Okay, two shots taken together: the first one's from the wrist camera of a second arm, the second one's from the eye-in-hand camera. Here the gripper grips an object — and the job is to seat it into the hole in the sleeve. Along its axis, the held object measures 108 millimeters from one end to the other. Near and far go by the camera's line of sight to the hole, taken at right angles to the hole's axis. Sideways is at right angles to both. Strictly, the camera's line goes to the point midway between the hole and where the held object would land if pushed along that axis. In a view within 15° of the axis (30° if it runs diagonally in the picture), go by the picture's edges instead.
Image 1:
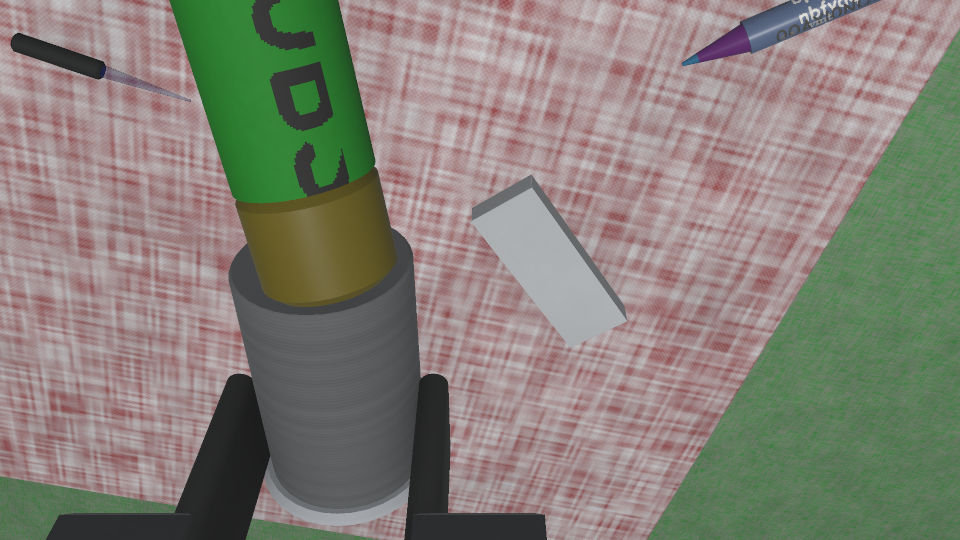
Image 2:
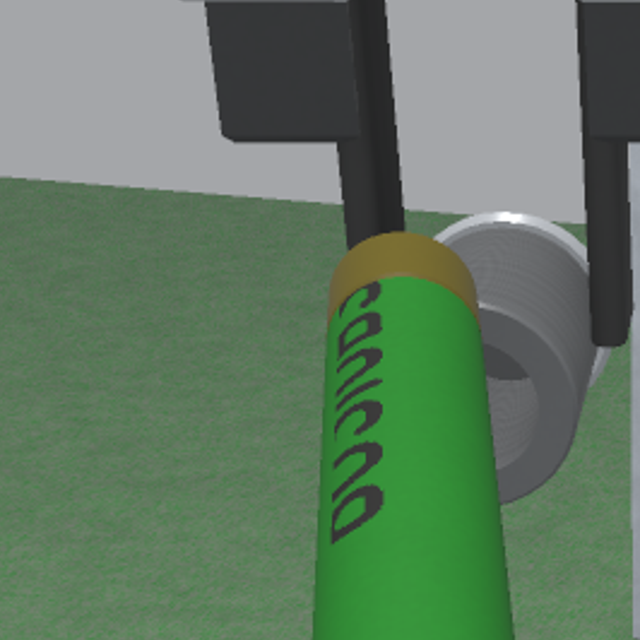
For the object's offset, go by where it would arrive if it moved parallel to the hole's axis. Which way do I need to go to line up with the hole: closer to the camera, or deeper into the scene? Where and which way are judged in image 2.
Deeper into the scene.
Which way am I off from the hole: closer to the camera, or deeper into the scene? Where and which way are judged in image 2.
Closer to the camera.
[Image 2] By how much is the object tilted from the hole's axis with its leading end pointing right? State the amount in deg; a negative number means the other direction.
-13
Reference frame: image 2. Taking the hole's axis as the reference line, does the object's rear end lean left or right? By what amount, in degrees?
right, 13°
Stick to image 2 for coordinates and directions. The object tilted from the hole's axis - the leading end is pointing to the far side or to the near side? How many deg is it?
near side, 4°
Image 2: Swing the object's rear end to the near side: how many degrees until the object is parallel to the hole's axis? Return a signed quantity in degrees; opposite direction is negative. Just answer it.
+4
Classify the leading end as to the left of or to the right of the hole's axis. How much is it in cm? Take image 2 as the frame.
left, 1.04 cm
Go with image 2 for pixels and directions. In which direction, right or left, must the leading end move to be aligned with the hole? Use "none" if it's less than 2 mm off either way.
right
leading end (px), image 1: (332, 278)
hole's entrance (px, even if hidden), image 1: (322, 259)
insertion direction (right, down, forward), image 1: [0.00, 0.81, 0.58]
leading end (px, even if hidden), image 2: (403, 295)
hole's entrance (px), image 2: (468, 408)
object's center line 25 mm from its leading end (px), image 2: (407, 424)
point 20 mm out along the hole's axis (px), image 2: (437, 477)
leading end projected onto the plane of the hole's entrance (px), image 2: (415, 277)
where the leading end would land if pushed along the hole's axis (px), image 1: (340, 332)
